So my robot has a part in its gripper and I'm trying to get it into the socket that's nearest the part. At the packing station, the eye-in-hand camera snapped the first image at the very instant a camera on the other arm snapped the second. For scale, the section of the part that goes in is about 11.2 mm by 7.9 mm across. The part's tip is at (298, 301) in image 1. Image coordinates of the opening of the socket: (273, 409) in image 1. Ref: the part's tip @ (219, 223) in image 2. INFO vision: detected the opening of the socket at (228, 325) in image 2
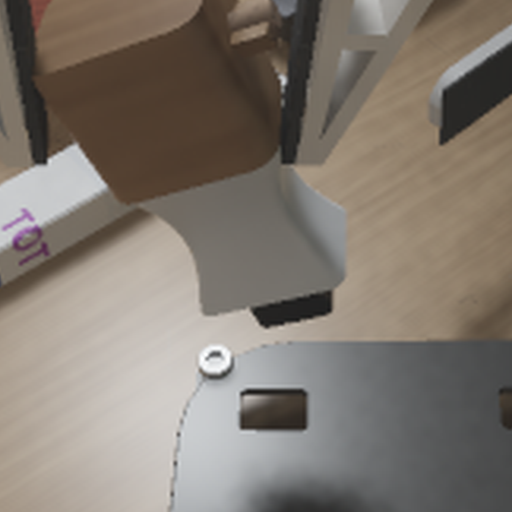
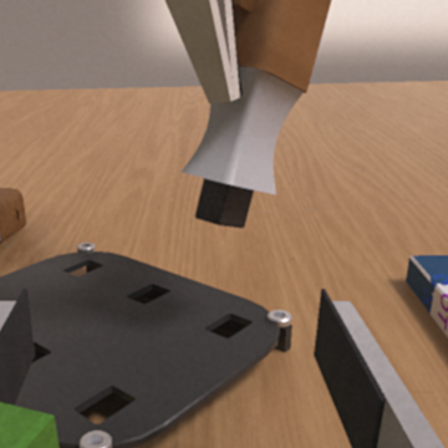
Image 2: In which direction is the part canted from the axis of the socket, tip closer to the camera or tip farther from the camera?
closer

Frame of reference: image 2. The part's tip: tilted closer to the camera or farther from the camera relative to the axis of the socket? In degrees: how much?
15.5° closer

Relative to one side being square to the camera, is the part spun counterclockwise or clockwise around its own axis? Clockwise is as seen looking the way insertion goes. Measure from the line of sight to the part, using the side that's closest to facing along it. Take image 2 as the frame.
clockwise

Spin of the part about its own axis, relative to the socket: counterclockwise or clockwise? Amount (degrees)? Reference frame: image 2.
0.4° clockwise

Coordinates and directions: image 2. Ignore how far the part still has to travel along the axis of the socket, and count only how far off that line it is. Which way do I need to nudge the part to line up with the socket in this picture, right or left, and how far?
Right, 2.6 mm

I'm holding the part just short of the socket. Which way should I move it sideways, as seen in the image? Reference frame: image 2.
Right.

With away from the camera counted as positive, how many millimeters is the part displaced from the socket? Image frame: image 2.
-3.5 mm

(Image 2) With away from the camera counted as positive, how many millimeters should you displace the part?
3.5 mm

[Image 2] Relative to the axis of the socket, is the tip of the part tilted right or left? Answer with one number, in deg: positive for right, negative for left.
-13.7

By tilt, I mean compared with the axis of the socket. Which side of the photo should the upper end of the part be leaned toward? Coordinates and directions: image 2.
The left.

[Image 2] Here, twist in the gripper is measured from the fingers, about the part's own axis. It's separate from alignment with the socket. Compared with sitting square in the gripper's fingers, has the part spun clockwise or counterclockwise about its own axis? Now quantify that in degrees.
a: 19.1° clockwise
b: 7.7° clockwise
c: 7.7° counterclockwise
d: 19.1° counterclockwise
b

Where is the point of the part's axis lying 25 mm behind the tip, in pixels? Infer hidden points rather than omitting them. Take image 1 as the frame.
(227, 185)

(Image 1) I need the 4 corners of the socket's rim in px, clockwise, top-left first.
(240, 388), (308, 389), (307, 431), (238, 430)

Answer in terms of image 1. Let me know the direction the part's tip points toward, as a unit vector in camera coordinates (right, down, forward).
[0.44, 0.67, 0.59]

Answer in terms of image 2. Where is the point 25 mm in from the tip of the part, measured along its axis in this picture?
(246, 117)

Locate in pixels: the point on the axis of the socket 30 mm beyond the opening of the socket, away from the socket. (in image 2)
(230, 218)

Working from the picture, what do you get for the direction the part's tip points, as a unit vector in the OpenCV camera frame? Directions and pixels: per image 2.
[-0.23, 0.95, 0.20]

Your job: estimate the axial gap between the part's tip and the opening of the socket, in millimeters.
30.0

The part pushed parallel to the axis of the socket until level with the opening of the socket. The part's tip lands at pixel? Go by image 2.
(218, 331)

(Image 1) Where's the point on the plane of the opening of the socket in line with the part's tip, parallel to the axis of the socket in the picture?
(299, 409)
